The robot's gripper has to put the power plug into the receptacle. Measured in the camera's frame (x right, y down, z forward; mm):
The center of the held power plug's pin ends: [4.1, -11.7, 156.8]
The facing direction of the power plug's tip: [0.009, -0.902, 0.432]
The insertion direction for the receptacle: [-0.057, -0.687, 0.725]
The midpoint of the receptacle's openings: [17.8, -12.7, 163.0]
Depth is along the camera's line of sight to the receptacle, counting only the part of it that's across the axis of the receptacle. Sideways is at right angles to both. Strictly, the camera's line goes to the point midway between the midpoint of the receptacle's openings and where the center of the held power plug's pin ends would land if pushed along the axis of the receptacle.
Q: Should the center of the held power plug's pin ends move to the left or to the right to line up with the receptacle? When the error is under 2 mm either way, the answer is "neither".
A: Right
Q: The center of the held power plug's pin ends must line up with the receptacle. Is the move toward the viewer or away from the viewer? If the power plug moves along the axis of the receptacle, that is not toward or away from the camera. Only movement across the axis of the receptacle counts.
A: Away
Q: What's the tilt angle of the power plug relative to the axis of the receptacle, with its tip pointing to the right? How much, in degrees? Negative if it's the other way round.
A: 7
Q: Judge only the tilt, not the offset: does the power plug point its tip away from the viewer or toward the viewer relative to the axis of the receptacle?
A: Toward
